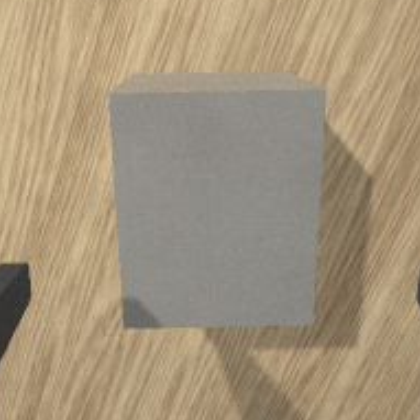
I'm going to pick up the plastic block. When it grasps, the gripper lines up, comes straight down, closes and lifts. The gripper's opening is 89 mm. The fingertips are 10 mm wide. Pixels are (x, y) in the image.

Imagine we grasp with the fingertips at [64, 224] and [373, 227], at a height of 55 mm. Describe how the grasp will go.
The fingers miss it, and close on air.
